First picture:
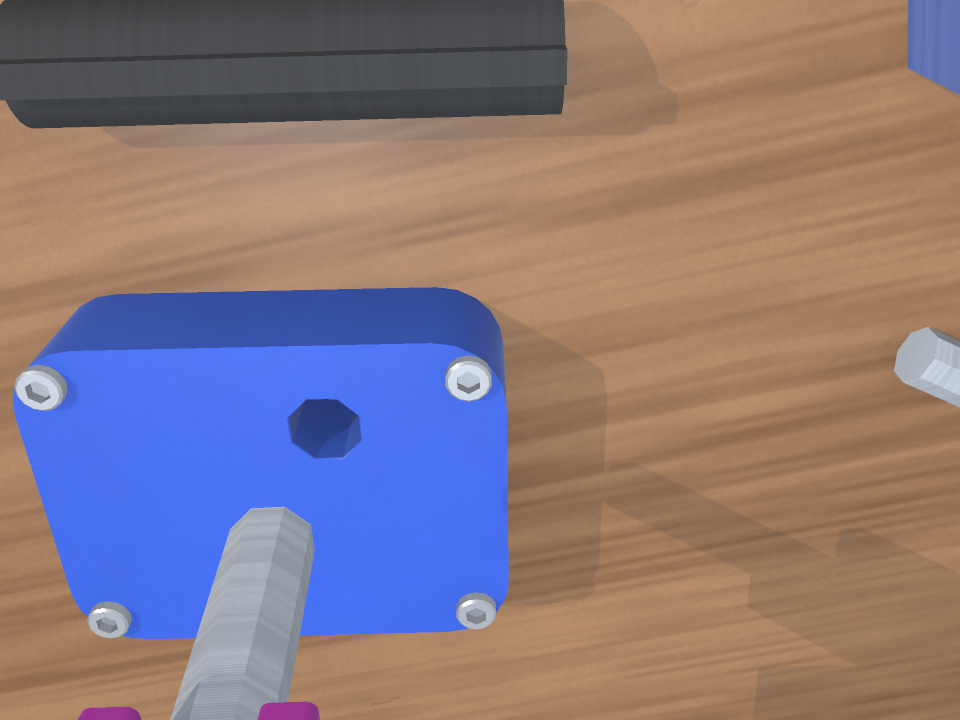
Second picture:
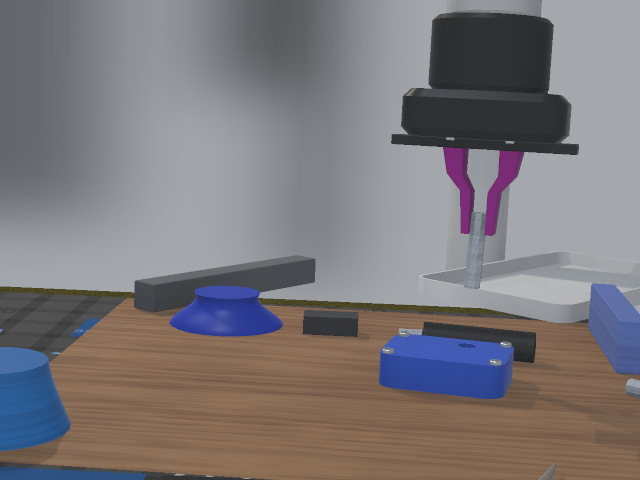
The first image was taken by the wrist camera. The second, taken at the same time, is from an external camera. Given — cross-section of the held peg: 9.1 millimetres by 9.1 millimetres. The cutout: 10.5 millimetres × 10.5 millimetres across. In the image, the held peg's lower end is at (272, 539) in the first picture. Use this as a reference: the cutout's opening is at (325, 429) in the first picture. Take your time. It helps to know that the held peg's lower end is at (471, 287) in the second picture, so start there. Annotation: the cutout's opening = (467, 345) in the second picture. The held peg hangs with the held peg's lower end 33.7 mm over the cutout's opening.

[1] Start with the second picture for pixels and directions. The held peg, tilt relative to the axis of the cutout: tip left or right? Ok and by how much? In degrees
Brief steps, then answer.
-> Tip at (471, 287)
30 mm back along its center line: (477, 237)
If it were straight, that would be at (474, 237)
The difference has a component of 2.4 px right
At about 1.71 px/mm, that's 2.4 / 1.71 = 1.4 mm
Its rear end leans asin(1.4 / 30) = 3° that way, so its tip points left
So: Left, 3 deg

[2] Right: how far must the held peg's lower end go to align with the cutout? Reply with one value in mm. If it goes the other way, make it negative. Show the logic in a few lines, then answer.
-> Tip at (471, 287), cutout at (467, 345)
Gap along the axis ≈ 33.7 mm
Pushed straight in, it lands at (468, 342)
Its miss has a component of 1.0 px right
Scale that way ≈ 1.69 px/mm
Offset = 1.0 / 1.69 = 0.6 mm
So: -0.6

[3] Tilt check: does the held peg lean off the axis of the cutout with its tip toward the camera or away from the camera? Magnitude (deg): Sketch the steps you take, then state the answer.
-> If it were straight, the held peg would be seen about 79° from end-on
It's seen about 81° from end-on
Its rear end leans 81 - 79 = 2° away from the camera, so its tip points toward the camera
So: Toward, 2 deg

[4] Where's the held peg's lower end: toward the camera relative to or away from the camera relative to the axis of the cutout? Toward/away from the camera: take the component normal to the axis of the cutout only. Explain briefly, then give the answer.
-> The second picture: tip at (471, 287), cutout at (467, 345)
The first picture: tip at (272, 539), cutout at (325, 429)
Let g be the gap along the axis, d the offset away from the second picture's camera, and s the offset to the right in the second picture
s ≈ 0.6 mm
In the second picture it looks 34.4 mm out along the axis: 0.97 g + 0.23 d = 34.4
In the first picture it looks 13.6 mm out along the axis: 0.56 g - 0.74 d - 0.36 s = 13.6
Solving: g = 33.8 mm, d = 6.9 mm
So: Away
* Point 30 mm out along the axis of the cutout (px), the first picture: (289, 565)
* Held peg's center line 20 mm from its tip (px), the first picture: (240, 671)
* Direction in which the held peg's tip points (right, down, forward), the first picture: [-0.06, -0.46, 0.89]
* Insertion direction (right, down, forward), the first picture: [-0.02, -0.49, 0.87]
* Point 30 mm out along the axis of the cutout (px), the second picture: (470, 295)
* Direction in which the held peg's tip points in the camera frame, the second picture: [-0.09, 0.99, 0.13]
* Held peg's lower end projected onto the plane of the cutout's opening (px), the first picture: (317, 389)

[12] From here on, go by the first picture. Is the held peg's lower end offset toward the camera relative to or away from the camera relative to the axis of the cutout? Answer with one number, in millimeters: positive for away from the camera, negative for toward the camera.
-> -6.6
